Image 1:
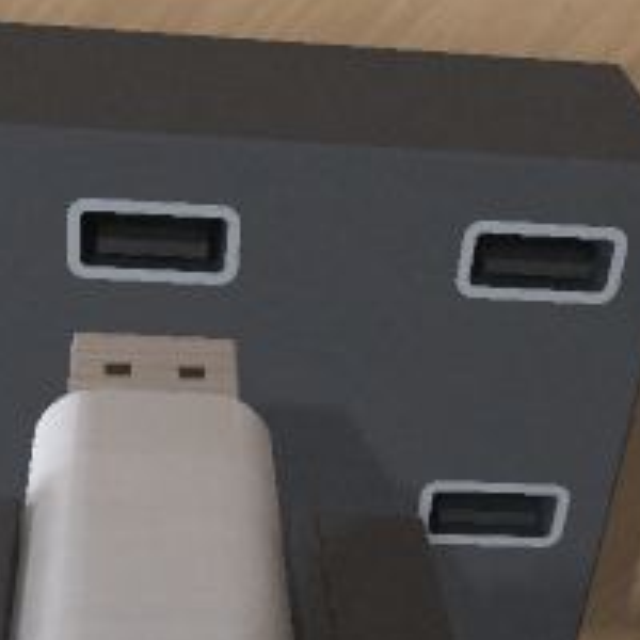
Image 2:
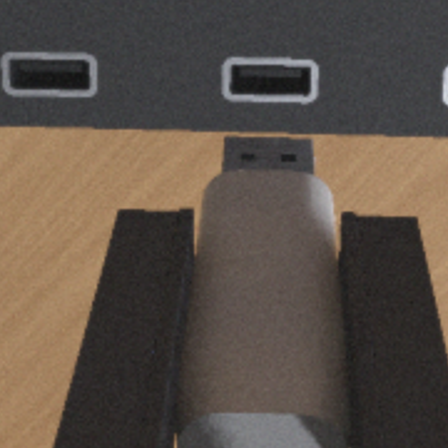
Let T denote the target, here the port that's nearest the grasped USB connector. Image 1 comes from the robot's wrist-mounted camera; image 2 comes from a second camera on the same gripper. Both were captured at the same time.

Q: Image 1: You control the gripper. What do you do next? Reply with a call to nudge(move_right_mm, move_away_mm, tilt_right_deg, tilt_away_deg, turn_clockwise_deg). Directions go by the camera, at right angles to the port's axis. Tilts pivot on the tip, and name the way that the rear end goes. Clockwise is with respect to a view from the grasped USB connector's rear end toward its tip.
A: nudge(0.0, 0.0, 0, 0, 0)

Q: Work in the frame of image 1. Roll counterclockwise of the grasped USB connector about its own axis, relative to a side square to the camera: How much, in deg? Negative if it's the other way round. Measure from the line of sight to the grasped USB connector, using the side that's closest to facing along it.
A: -2
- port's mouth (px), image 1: [153, 242]
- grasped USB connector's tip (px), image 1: [153, 361]
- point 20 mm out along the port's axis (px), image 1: [153, 350]
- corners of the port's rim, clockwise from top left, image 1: [80, 209], [228, 217], [224, 273], [79, 266]
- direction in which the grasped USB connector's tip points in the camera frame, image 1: [-0.07, -0.58, 0.81]
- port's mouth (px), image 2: [270, 80]
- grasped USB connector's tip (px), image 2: [268, 151]
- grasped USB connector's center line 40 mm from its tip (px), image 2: [264, 359]
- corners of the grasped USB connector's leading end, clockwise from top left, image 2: [224, 134], [313, 137], [312, 166], [224, 164]
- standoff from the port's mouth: 21.7 mm
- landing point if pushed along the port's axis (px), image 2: [270, 80]
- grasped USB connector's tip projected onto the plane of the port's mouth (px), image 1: [153, 242]
